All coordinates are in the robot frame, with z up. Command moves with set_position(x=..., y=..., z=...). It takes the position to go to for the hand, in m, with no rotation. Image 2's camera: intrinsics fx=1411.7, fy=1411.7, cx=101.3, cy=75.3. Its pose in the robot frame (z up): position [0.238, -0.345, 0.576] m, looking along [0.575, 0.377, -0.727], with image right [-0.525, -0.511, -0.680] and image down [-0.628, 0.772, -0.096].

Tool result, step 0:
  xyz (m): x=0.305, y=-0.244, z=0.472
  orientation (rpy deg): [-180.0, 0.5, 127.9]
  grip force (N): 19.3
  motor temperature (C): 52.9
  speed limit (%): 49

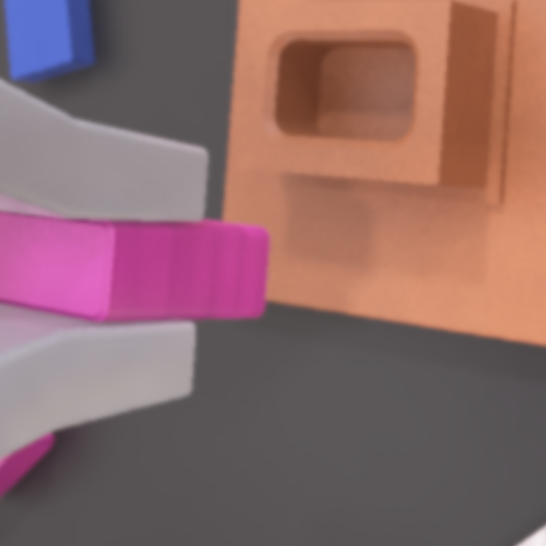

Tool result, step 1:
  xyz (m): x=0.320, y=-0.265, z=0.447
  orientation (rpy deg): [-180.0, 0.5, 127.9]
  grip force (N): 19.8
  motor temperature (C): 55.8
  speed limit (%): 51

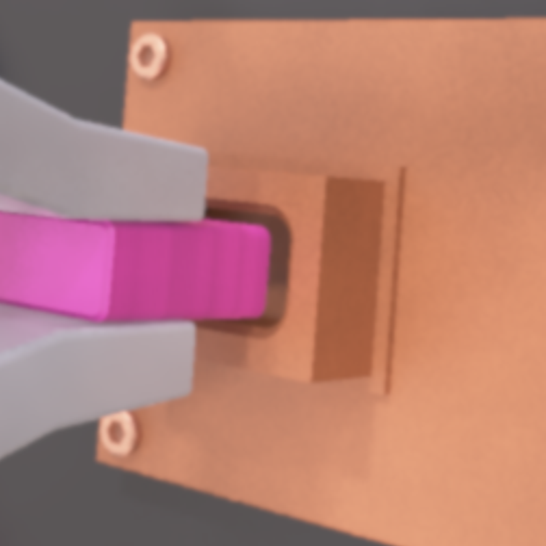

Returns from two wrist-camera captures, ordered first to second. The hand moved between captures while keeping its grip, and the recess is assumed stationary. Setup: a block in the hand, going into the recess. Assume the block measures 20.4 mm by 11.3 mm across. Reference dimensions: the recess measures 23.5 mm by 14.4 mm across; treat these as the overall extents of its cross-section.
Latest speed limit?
51%
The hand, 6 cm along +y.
set_position(x=0.320, y=-0.205, z=0.447)
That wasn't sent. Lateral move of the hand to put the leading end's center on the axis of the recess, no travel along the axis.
set_position(x=0.321, y=-0.265, z=0.447)
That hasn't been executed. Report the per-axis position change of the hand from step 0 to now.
x=0.015, y=-0.021, z=-0.025
